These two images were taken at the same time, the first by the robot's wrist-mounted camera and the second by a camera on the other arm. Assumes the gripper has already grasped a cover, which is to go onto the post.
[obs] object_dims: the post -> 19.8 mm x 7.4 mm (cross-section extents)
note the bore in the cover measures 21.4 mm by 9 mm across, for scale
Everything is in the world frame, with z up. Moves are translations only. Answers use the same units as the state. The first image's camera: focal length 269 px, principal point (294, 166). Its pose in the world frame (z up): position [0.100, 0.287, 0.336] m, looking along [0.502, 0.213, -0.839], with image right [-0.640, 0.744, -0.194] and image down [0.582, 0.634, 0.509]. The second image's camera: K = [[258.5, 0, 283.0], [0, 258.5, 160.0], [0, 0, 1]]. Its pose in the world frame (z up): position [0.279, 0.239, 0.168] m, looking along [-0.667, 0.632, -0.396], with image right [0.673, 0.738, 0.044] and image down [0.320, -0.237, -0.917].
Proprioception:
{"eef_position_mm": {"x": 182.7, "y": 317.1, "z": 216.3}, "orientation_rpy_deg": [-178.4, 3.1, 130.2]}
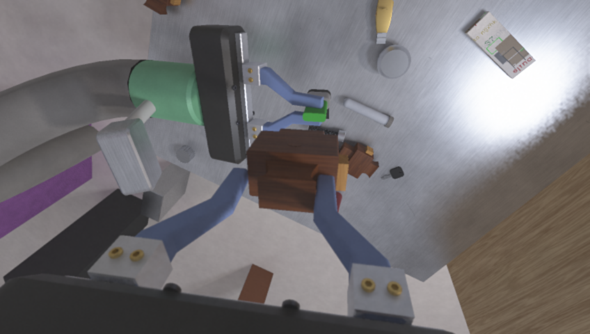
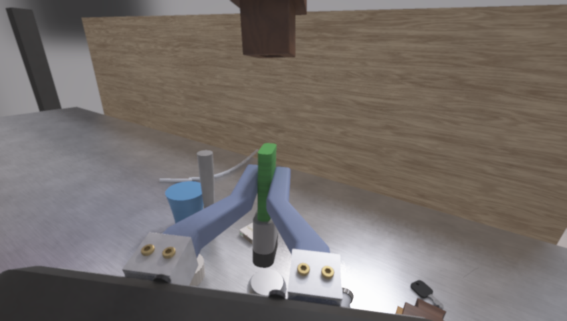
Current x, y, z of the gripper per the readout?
{"x": 182.7, "y": 317.1, "z": 216.3}
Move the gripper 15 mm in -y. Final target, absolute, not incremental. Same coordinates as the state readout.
{"x": 182.7, "y": 302.1, "z": 216.3}
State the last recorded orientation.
[-178.4, 3.1, 130.2]
